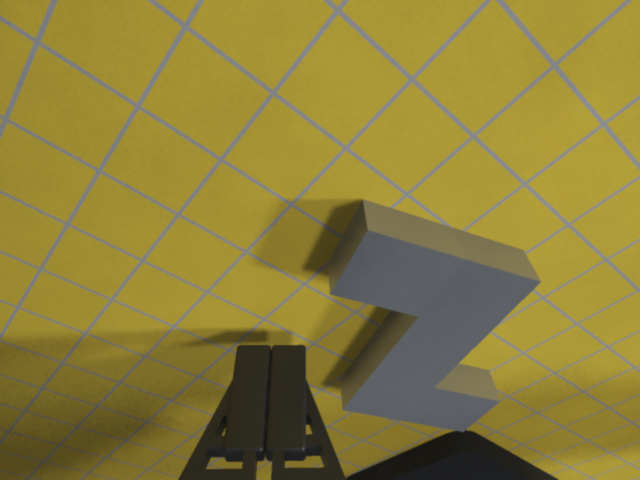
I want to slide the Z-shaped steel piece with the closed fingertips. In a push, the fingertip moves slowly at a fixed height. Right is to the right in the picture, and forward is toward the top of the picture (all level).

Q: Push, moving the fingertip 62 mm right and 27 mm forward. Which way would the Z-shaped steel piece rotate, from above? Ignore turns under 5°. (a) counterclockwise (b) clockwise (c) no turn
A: b

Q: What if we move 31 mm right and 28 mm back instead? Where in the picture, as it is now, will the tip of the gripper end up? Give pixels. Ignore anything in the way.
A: [365, 396]

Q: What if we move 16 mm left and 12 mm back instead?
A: [226, 374]

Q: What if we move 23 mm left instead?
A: [197, 352]

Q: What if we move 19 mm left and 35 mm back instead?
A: [227, 410]

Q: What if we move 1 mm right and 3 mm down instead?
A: [275, 342]
